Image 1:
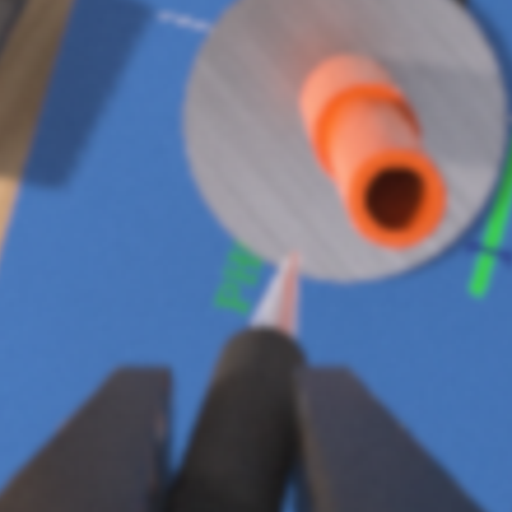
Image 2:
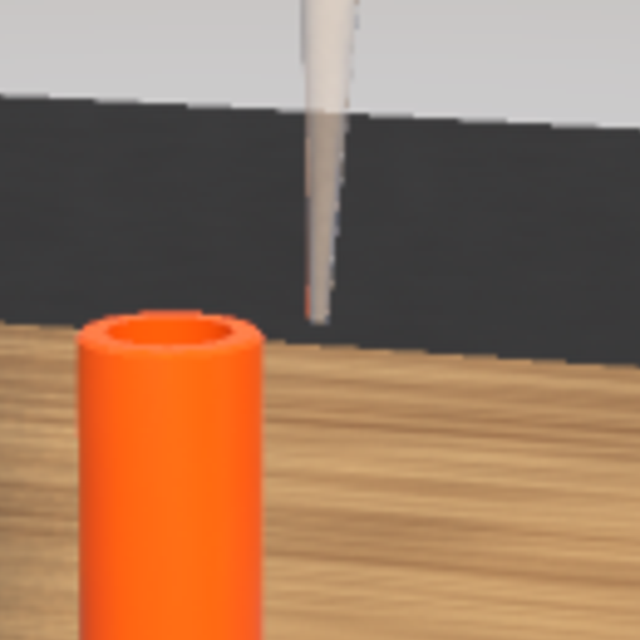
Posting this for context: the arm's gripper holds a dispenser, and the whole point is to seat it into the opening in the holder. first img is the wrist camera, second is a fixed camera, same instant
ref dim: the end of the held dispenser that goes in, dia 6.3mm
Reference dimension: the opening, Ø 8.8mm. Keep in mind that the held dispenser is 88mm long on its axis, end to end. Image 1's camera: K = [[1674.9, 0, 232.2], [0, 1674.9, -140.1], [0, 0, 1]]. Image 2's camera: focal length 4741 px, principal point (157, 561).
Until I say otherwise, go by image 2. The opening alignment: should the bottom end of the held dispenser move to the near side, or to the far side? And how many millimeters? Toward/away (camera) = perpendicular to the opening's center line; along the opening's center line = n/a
far side, 11 mm
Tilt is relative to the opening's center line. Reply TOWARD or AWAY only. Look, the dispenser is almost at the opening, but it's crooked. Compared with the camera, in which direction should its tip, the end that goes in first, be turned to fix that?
TOWARD
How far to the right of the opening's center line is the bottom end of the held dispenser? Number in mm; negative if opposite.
10
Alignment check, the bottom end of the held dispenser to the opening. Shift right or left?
left
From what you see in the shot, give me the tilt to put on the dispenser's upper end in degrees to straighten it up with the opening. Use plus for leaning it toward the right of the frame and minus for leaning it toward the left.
-2°
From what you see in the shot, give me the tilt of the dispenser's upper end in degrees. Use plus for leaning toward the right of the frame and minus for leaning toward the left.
2°
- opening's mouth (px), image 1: (397, 198)
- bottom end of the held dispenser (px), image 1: (294, 255)
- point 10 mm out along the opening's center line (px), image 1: (405, 215)
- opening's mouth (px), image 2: (169, 331)
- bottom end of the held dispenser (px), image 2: (318, 320)
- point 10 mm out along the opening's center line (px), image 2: (168, 188)
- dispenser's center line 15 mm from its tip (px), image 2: (326, 101)
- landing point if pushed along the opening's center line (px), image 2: (318, 366)
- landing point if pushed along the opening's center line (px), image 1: (293, 249)
